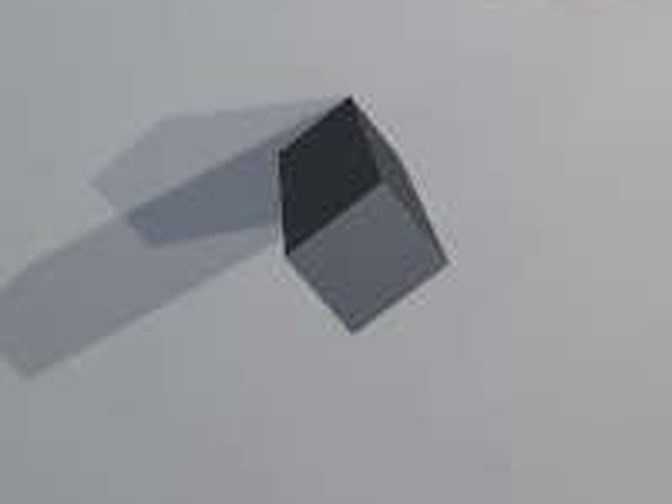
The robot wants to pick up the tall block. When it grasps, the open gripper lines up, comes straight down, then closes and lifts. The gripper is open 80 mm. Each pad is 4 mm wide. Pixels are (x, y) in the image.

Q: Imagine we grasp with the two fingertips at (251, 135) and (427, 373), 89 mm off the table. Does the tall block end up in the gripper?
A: Yes
